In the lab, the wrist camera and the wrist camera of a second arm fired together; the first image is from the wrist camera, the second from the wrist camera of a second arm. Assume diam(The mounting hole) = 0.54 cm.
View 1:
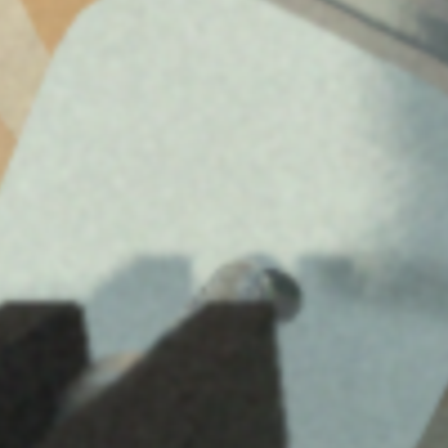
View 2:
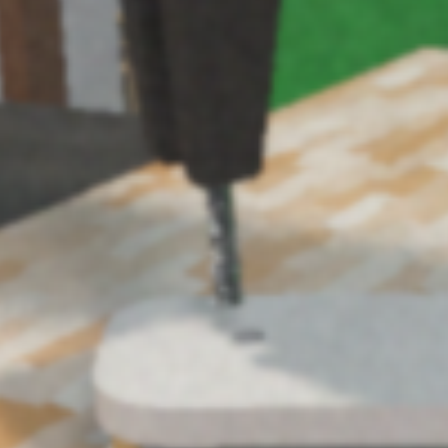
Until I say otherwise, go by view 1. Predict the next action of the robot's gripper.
Swing the held screw's rear end 2.9 deg left and 2.1 deg down in the image, pivoting on its tip. Move the held screw 3 mm down in the image. Then push it straight in.
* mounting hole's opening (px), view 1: [271, 297]
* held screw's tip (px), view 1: [242, 287]
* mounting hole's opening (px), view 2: [249, 336]
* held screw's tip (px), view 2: [229, 304]
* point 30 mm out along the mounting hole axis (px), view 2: [244, 160]
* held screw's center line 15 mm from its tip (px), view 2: [221, 216]
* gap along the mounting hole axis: 6 mm
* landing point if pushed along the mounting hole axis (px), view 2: [230, 341]
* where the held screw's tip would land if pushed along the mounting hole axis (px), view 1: [265, 260]
